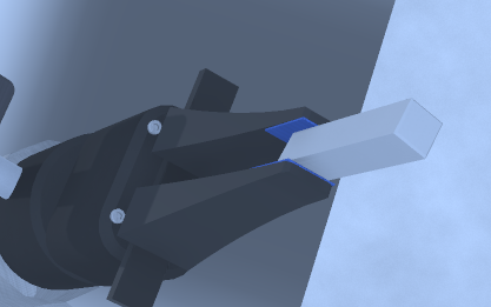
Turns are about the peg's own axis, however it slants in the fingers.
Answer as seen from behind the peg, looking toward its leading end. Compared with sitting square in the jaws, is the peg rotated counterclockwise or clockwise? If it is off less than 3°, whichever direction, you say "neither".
counterclockwise
